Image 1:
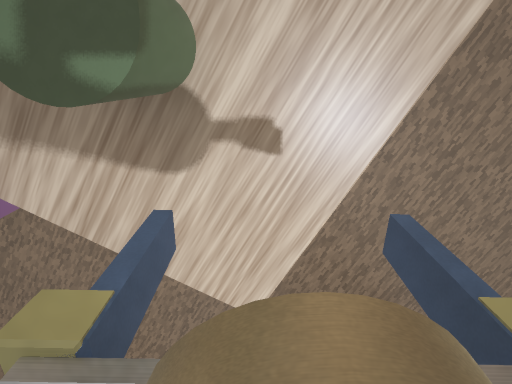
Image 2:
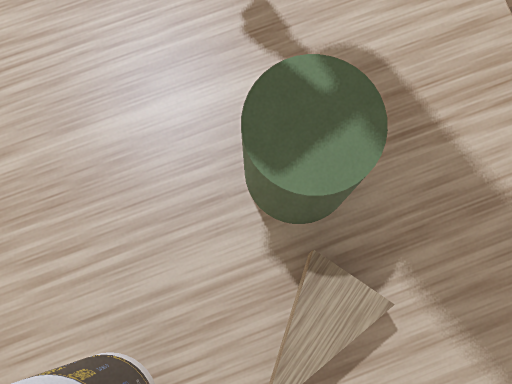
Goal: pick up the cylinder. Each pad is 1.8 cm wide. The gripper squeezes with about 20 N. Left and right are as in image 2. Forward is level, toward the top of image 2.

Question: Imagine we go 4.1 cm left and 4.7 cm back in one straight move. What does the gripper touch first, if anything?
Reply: Nothing
